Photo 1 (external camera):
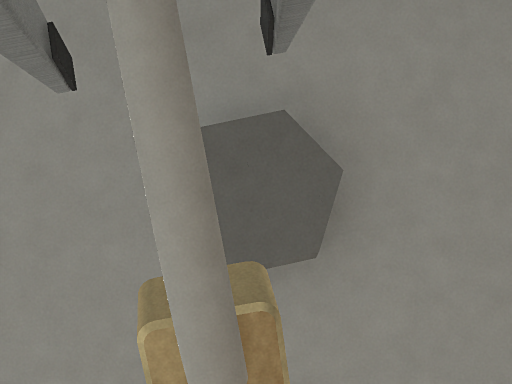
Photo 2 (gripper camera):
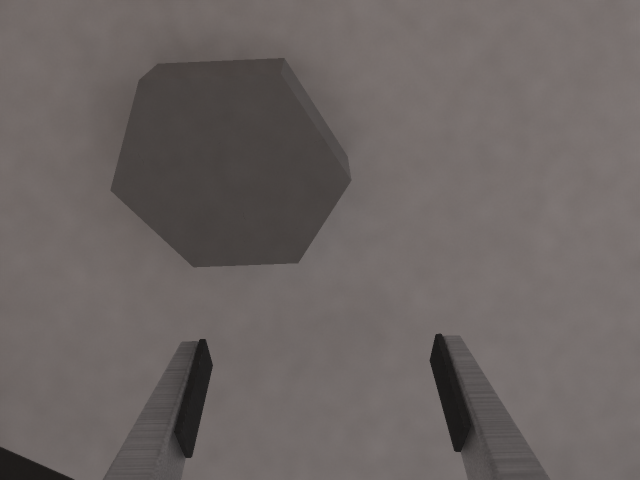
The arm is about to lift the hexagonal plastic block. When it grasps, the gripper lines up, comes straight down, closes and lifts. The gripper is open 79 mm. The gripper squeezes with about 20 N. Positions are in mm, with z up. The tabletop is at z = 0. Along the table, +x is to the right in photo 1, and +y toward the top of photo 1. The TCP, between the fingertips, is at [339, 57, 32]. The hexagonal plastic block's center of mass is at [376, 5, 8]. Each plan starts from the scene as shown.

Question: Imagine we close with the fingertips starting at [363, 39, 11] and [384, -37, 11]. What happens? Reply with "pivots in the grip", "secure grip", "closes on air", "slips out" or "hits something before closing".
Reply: secure grip

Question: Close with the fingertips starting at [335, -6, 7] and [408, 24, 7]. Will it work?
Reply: Yes

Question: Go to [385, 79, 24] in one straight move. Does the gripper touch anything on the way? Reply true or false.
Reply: false

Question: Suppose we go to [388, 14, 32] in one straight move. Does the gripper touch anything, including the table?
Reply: No

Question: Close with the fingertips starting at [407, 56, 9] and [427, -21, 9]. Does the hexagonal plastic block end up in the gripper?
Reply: No.

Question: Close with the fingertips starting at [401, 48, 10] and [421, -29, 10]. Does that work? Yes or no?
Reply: No

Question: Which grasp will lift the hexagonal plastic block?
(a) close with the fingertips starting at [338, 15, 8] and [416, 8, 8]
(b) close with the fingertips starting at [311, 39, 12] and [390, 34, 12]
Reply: (a)

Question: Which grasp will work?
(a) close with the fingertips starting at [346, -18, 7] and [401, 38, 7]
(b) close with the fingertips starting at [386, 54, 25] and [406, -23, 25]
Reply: (a)
